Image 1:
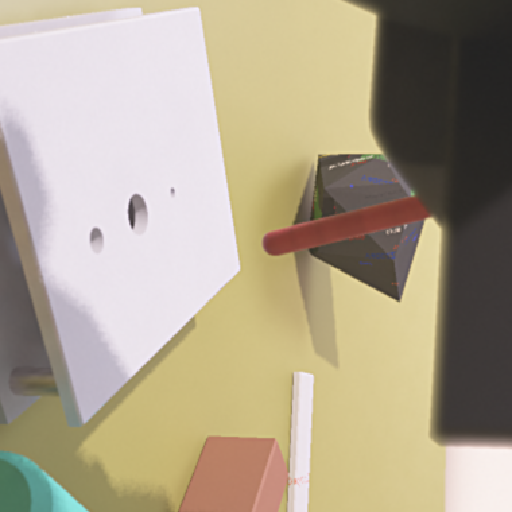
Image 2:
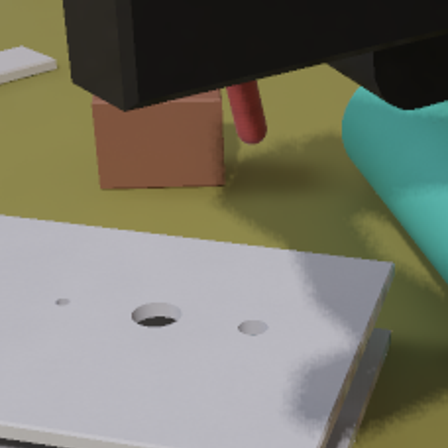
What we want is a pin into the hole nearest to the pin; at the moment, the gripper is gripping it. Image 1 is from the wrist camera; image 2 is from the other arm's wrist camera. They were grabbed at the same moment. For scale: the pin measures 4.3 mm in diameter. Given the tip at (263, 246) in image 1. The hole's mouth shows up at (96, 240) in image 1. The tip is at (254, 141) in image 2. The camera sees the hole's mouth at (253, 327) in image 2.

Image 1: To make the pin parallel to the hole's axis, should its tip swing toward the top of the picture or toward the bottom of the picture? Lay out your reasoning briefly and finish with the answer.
Tip at (263, 246)
20 mm back along its center line: (376, 218)
If it were straight, that would be at (379, 248)
The difference has a component of 30.4 px toward the top of the picture
At about 6.04 px/mm, that's 30.4 / 6.04 = 5.0 mm
Its back end leans asin(5.0 / 20) = 14° that way, so its tip points toward the bottom of the picture
So: up
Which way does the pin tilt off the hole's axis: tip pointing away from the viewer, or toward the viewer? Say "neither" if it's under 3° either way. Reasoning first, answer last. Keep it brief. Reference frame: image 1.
If it were straight, the pin would be seen about 70° from end-on
It's seen about 74° from end-on
Its back end leans 74 - 70 = 4° away from the viewer, so its tip points toward the viewer
So: toward
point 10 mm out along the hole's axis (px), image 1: (152, 241)
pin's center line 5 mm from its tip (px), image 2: (247, 110)
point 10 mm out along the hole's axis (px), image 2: (251, 269)
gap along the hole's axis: 29.8 mm
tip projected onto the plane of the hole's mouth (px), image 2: (258, 327)
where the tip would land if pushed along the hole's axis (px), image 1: (94, 243)
